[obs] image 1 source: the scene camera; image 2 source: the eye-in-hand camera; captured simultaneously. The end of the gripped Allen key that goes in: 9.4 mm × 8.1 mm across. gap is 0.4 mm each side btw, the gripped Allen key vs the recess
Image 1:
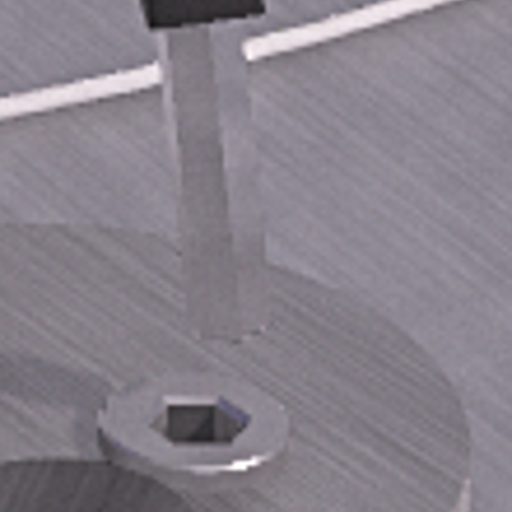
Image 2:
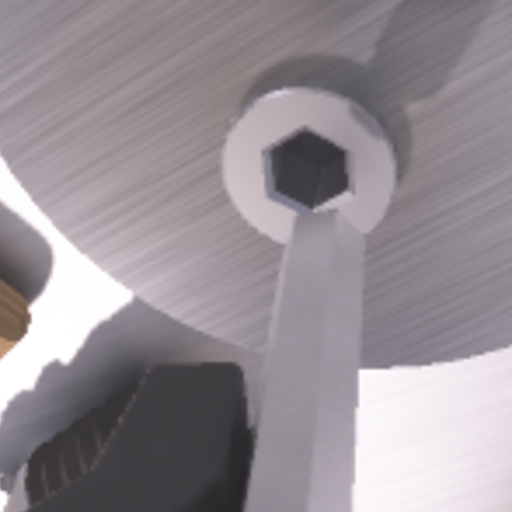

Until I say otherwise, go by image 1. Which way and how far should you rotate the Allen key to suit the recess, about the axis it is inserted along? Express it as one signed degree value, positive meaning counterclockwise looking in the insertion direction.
+21.3°
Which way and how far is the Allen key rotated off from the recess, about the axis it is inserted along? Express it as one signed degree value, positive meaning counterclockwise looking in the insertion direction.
-21.3°
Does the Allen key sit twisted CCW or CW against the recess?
It sits twisted 21.3° CW.
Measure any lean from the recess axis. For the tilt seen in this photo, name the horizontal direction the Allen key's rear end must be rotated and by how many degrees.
Right, 8.6°
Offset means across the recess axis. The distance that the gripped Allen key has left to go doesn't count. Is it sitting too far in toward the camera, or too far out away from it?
Too far out away from it
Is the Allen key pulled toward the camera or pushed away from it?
pushed
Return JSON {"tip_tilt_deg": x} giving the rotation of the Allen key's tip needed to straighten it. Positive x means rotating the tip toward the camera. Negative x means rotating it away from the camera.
{"tip_tilt_deg": -2.3}
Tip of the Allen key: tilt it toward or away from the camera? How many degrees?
Away, 2.3°
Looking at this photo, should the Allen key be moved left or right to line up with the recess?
It should be moved left.
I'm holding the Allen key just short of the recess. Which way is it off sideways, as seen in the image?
Right.
